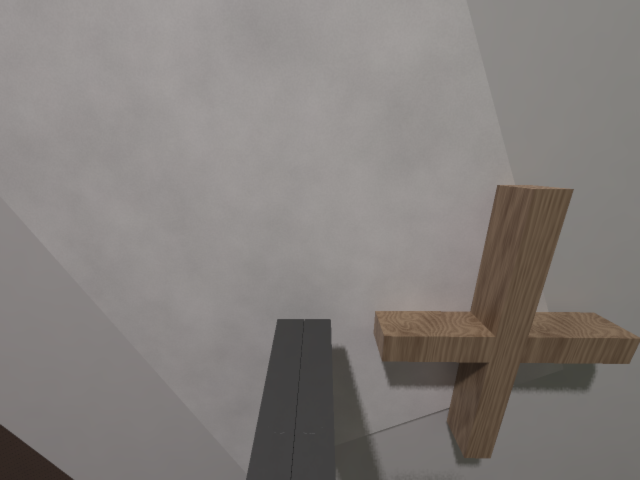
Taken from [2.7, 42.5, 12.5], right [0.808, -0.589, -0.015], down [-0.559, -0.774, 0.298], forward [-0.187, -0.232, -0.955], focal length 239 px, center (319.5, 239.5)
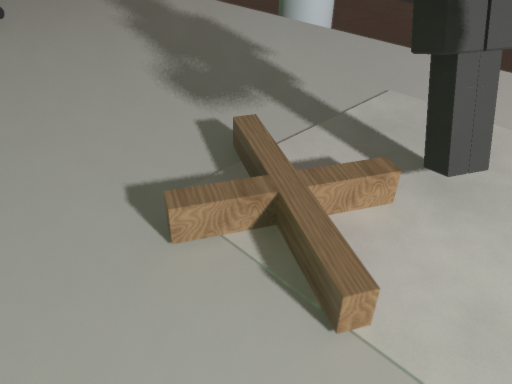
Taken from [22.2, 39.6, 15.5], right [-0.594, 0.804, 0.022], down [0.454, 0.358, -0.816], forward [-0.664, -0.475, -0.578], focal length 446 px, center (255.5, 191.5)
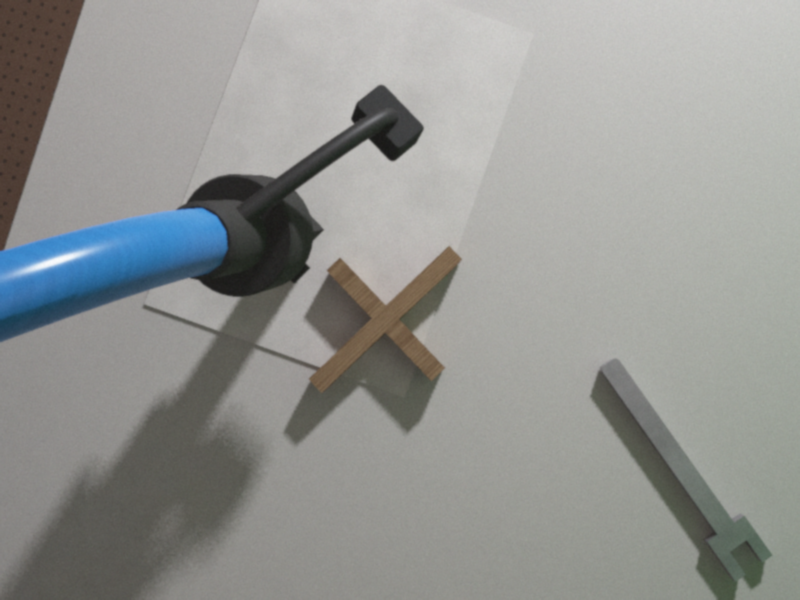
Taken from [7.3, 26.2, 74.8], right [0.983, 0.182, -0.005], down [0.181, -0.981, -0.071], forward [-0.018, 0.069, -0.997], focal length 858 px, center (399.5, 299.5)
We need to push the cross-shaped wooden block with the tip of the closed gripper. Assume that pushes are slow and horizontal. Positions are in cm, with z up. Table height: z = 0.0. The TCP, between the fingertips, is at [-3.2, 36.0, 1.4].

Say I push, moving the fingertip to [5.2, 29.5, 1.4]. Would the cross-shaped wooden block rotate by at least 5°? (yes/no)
no

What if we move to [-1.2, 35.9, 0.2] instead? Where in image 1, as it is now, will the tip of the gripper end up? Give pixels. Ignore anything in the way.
[334, 301]

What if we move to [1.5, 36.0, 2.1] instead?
[380, 293]

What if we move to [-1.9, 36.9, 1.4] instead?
[314, 307]
